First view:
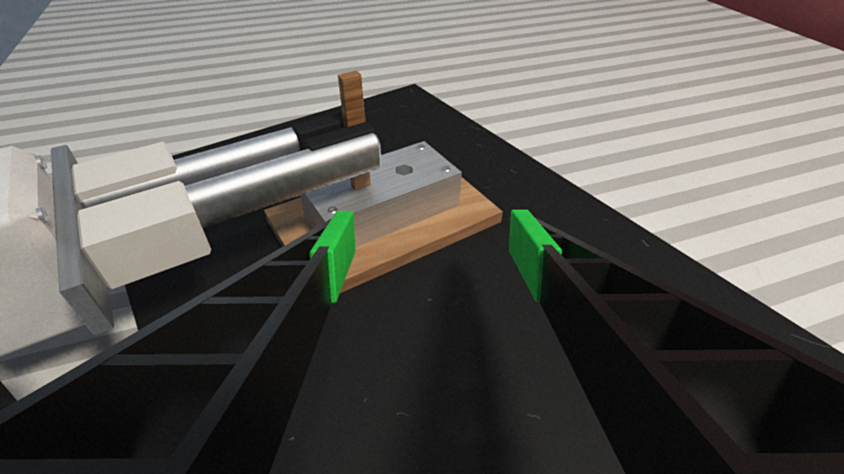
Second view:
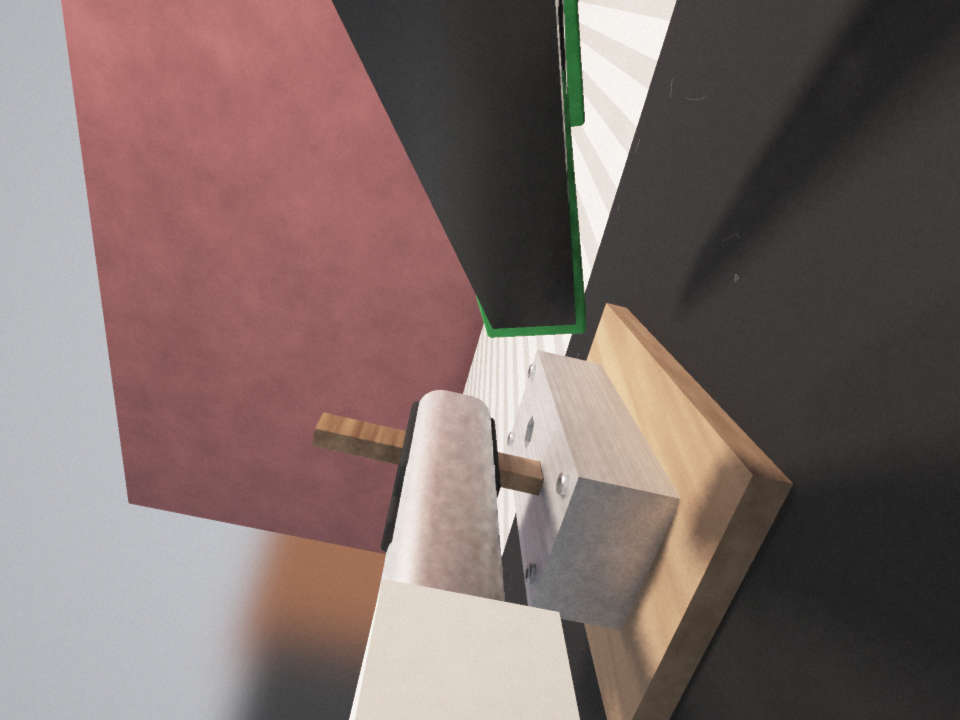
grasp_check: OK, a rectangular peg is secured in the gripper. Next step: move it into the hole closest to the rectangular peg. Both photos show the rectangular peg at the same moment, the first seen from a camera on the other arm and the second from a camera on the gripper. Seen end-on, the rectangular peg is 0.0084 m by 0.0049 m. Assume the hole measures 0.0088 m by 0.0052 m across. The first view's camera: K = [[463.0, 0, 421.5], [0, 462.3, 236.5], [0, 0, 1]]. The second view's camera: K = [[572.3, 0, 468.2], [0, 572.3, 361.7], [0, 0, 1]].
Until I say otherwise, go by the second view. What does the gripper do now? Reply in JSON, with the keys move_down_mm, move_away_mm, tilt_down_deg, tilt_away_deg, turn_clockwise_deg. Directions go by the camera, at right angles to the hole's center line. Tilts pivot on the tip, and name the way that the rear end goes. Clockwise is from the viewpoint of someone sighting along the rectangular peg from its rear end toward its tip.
{"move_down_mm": 0.1, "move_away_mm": 0.1, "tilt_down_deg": 0, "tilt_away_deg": 0, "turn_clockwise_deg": 0}

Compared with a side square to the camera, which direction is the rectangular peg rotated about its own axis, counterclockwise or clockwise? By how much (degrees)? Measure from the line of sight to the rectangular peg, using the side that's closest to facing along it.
clockwise, 30°

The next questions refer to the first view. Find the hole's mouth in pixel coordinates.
(360, 184)

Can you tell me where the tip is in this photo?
(361, 184)

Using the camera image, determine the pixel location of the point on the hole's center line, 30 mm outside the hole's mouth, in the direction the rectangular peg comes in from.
(354, 129)

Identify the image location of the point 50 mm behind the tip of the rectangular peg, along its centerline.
(350, 85)

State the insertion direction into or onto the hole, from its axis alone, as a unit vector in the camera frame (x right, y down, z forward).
[0.00, 0.74, 0.68]

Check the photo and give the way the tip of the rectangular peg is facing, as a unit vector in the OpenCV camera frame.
[-0.01, 0.73, 0.68]

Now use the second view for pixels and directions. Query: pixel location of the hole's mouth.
(538, 478)

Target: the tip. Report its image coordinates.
(538, 477)

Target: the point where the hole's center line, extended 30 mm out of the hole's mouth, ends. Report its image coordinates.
(419, 453)

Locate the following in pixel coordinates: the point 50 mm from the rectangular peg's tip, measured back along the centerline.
(337, 433)

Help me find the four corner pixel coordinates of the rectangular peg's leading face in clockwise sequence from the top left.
(539, 460), (543, 479), (537, 495), (533, 476)

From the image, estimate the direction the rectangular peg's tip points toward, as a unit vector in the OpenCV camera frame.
[0.97, 0.23, 0.09]

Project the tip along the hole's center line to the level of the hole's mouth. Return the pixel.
(538, 478)

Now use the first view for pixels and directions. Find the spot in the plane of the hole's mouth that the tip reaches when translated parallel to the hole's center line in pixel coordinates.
(361, 185)
